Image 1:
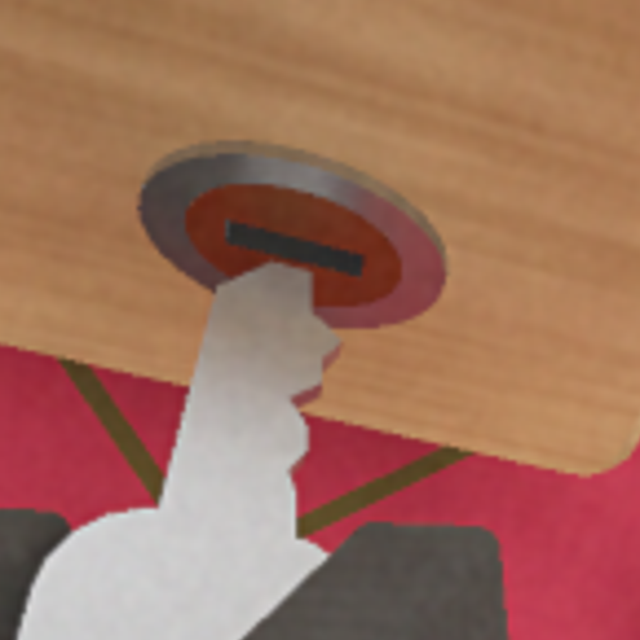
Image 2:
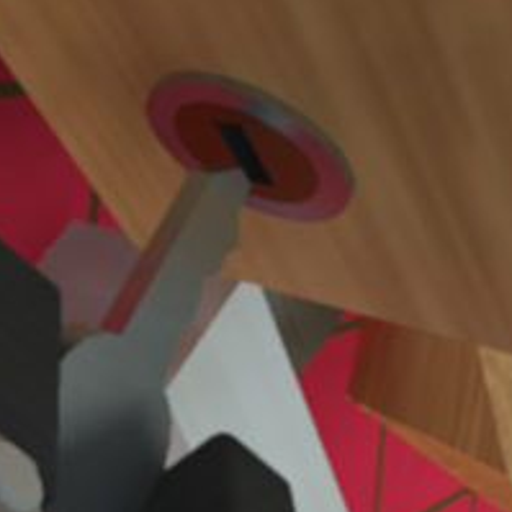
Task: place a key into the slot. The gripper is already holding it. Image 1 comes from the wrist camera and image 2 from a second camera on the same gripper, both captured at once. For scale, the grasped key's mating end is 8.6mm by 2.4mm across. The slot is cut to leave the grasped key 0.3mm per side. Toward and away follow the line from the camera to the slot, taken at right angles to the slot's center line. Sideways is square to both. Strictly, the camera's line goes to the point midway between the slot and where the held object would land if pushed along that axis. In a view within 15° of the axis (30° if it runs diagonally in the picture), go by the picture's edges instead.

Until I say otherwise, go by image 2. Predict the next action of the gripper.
It's lined up and straight, so slide it straight in.
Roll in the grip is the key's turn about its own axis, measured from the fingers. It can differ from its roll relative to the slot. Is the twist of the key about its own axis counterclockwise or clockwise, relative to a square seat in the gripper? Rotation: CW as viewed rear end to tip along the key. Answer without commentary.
clockwise
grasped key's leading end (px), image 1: (291, 275)
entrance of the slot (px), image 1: (295, 248)
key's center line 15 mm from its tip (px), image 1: (245, 466)
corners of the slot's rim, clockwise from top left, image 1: (226, 218), (365, 254), (361, 277), (224, 242)
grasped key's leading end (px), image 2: (235, 174)
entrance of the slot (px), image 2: (244, 153)
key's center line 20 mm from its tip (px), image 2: (129, 361)
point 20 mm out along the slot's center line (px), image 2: (141, 337)
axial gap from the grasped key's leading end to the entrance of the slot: 2.3 mm
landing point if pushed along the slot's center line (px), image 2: (246, 154)
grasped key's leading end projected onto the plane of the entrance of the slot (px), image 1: (297, 248)
